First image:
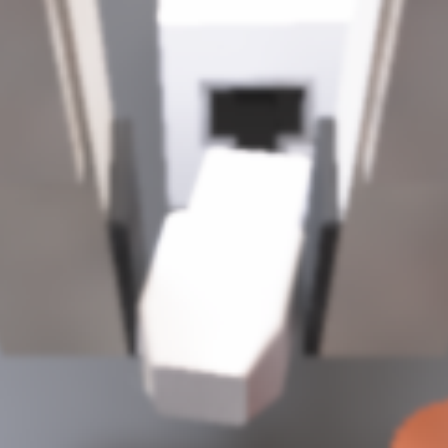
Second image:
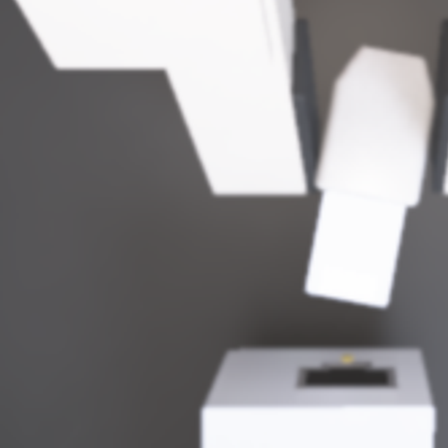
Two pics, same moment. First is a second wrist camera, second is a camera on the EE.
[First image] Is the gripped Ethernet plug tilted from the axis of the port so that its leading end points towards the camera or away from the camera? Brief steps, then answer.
Leading end at (259, 176)
30 mm back along its center line: (211, 351)
If it were straight, that would be at (266, 318)
The difference has a component of 34.9 px away from the camera
At about 8.05 px/mm, that's 34.9 / 8.05 = 4.3 mm
Its back end leans asin(4.3 / 30) = 8° that way, so its leading end points towards the camera
Answer: Towards

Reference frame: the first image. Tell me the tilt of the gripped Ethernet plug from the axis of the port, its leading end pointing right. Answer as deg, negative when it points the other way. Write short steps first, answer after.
Leading end at (259, 176)
30 mm back along its center line: (211, 351)
If it were straight, that would be at (266, 318)
The difference has a component of 57.2 px left
At about 9.83 px/mm, that's 57.2 / 9.83 = 5.8 mm
Its back end leans asin(5.8 / 30) = 11° that way, so its leading end points right
Answer: +11

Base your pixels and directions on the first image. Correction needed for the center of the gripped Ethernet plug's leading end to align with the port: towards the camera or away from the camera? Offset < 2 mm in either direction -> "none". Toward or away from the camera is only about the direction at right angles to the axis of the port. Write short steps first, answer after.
The first image: leading end at (259, 176), port at (256, 112)
The second image: leading end at (346, 296), port at (346, 377)
Let g be the gap along the axis, d the offset away from the first image's camera, and s the offset to the right in the first image
s ≈ -0.1 mm
In the first image it looks 7.6 mm out along the axis: 0.43 g + 0.9 d = 7.6
In the second image it looks 11.6 mm out along the axis: 0.95 g + 0.33 d - 0.01 s = 11.6
Solving: g = 11.1 mm, d = 3.1 mm
Answer: Towards
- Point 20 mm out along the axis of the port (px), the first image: (260, 189)
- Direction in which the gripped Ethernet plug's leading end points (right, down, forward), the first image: [0.18, -0.67, 0.72]
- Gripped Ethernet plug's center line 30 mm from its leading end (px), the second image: (384, 97)
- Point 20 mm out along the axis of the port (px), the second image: (346, 242)
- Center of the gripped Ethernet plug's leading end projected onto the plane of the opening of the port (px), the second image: (346, 370)
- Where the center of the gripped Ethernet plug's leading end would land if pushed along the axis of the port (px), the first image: (257, 134)

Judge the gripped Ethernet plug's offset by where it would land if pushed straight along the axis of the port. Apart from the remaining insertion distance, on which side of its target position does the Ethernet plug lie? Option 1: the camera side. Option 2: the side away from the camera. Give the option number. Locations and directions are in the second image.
2

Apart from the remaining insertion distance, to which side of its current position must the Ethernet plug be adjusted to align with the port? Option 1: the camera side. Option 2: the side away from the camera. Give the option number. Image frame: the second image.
1
